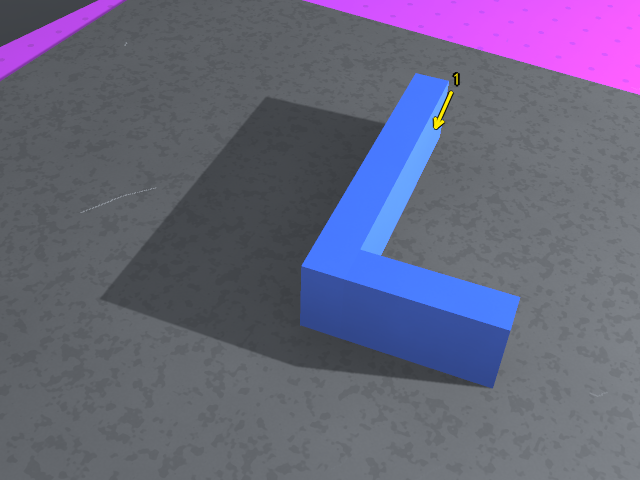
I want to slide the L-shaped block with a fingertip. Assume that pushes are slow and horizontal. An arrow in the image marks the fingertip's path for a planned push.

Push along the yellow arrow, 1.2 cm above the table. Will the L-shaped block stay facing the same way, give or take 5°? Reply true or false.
true
